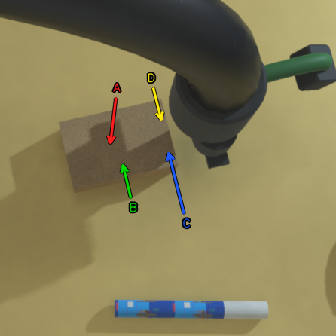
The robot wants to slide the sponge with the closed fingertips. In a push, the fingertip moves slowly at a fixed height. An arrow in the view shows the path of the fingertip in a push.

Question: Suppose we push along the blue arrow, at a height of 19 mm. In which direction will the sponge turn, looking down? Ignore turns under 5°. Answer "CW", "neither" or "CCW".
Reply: CCW
